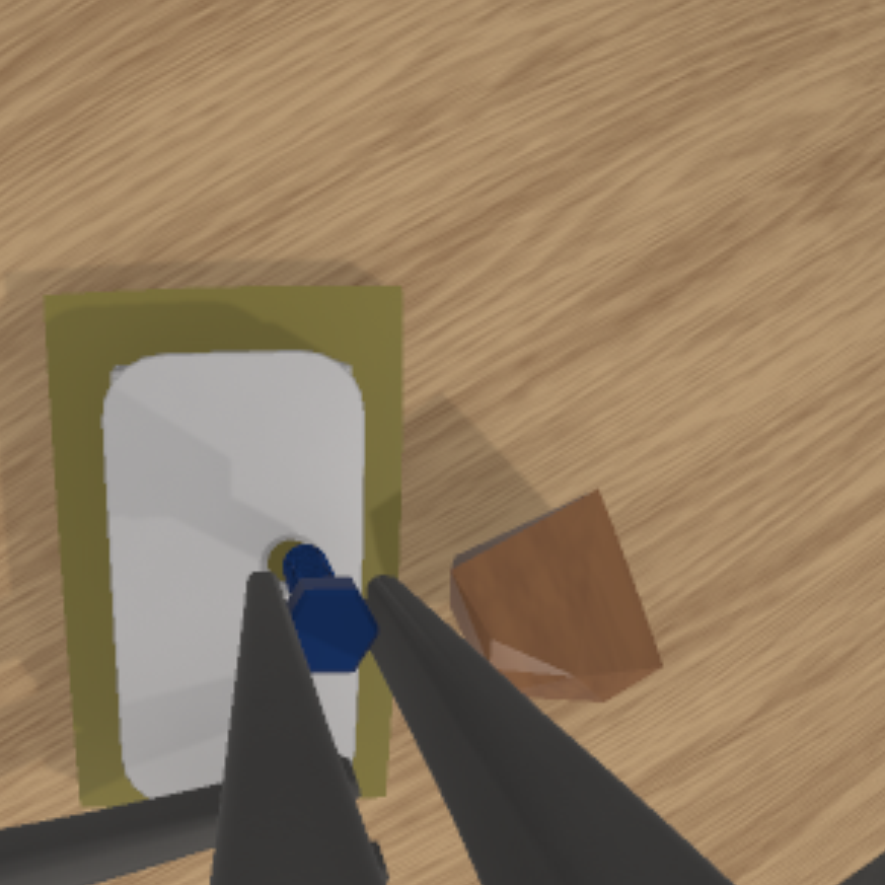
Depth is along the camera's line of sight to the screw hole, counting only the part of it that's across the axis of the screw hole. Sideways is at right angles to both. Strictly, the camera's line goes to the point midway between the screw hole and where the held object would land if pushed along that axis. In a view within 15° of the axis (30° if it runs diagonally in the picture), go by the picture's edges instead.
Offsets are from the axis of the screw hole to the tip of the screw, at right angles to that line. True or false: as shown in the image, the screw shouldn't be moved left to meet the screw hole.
False
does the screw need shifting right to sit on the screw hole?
no
